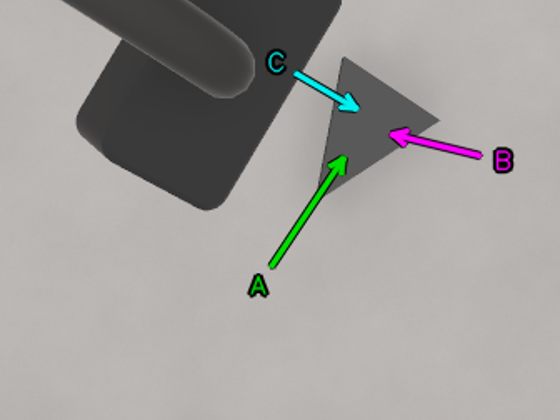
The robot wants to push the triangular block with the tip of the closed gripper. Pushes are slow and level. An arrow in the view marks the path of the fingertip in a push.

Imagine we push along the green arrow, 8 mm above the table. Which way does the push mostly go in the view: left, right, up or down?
up

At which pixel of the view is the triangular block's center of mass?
(365, 126)

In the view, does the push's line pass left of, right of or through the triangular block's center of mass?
Through it

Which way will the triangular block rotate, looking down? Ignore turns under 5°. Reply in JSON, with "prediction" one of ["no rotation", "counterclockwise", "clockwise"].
{"prediction": "no rotation"}
